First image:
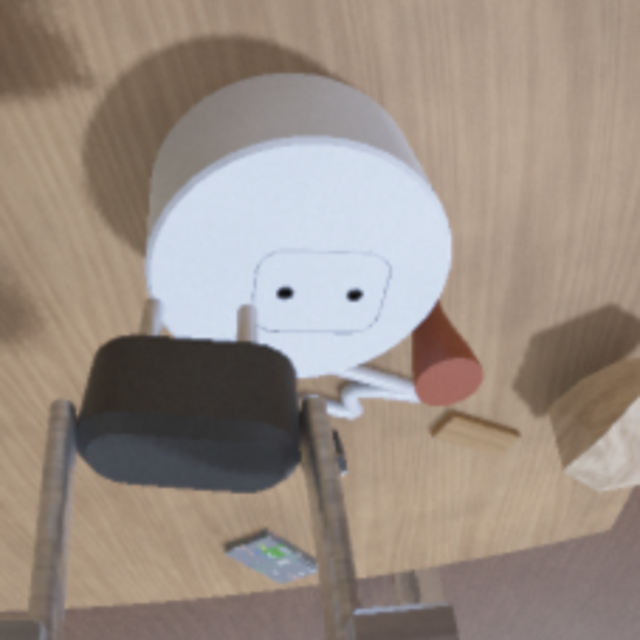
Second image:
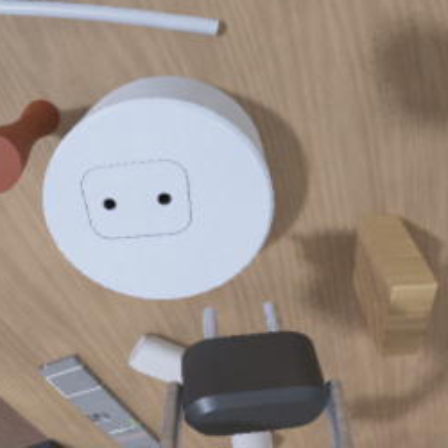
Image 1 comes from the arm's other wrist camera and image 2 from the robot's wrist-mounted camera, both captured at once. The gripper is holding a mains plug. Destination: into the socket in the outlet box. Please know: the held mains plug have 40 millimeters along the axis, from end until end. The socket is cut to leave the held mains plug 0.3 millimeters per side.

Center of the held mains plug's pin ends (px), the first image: x=201, y=307
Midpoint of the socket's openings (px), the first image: x=320, y=294
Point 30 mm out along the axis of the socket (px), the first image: x=338, y=379
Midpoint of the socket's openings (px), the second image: x=136, y=201
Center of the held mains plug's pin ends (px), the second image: x=239, y=308
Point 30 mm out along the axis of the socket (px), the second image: x=120, y=251
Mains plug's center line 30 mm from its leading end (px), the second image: x=253, y=387
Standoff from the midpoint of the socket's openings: 31.1 mm
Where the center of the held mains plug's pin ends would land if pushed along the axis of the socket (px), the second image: x=236, y=251
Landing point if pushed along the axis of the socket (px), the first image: x=198, y=219

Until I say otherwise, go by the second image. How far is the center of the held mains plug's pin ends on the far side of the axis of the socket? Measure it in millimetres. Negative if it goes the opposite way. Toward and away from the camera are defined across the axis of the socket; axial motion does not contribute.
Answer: 16.9

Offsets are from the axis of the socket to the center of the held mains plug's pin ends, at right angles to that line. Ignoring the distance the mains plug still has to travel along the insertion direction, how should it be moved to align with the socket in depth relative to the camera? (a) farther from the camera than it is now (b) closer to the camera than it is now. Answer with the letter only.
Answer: b

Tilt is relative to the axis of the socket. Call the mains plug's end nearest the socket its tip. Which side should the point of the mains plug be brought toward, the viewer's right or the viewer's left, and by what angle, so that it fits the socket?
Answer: The viewer's right, 5.2°

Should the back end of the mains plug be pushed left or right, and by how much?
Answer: Left, 5.2°

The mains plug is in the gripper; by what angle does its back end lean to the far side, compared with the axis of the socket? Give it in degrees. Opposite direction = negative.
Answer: 1.6

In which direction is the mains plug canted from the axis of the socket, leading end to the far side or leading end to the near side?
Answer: Near side

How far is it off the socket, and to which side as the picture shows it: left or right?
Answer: 36.4 mm to the right

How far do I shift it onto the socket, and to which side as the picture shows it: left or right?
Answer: 36.4 mm to the left

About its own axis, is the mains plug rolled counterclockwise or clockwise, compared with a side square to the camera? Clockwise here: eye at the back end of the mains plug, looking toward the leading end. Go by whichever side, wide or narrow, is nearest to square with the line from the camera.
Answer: Clockwise
